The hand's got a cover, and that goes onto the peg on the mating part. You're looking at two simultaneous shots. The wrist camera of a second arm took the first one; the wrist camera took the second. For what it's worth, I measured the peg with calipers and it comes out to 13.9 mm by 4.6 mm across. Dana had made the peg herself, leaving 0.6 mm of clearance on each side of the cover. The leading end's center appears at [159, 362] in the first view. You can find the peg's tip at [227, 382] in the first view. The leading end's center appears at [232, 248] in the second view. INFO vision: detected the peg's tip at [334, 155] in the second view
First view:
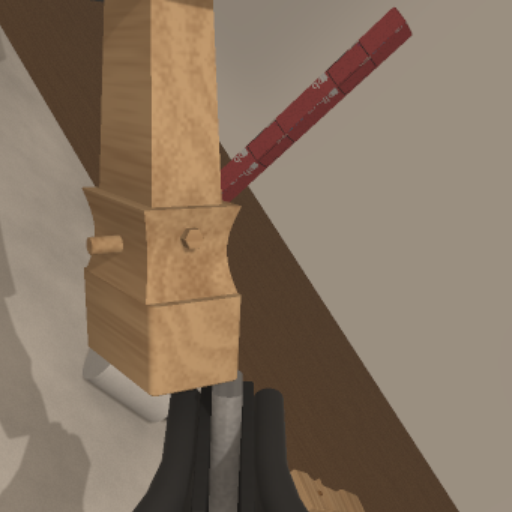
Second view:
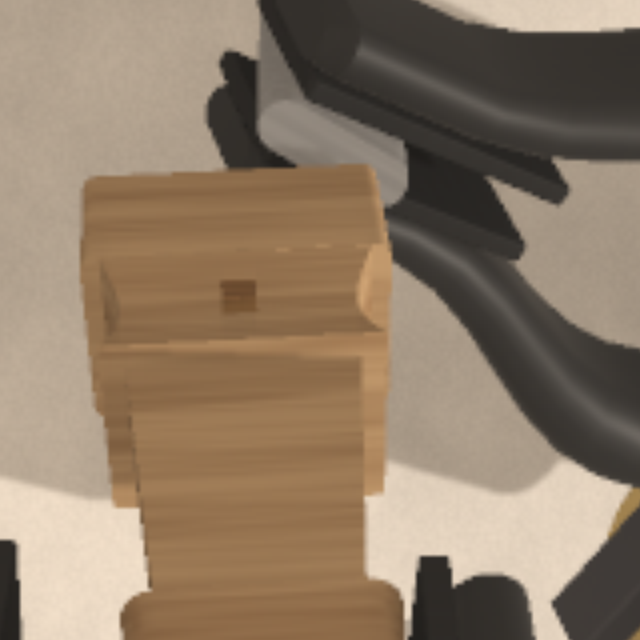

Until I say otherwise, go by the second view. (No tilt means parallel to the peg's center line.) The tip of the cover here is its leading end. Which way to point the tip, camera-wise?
Away from the camera.
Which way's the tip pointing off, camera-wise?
Toward the camera.
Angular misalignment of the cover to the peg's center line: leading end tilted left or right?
left
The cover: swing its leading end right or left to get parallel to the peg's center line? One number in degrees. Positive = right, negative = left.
3
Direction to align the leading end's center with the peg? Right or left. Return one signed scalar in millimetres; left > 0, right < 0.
-9
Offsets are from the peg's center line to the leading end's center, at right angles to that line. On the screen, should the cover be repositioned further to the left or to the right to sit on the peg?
It should be repositioned further to the right.
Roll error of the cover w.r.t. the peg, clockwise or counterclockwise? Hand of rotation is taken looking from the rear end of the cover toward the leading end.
counterclockwise
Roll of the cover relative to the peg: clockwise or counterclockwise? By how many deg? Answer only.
counterclockwise, 33 deg
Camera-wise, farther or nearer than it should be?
Farther
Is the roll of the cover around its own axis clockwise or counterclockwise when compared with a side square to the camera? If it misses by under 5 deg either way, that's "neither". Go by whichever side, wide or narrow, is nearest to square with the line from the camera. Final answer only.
neither
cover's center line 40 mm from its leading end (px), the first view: [157, 83]
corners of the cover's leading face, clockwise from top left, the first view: [86, 346], [166, 333], [239, 380], [151, 398]
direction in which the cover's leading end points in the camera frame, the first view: [-0.05, 0.89, 0.44]
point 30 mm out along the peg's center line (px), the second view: [345, 344]
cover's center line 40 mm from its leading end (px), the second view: [255, 545]
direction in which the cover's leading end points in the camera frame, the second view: [-0.06, -0.68, 0.73]
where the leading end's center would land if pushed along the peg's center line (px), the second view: [233, 238]
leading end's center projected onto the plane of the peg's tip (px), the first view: [159, 372]
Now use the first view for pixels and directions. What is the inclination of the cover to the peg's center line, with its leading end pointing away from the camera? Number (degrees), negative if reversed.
4
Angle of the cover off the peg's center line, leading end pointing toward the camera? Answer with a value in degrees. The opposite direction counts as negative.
-4
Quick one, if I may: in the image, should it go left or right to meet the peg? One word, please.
right
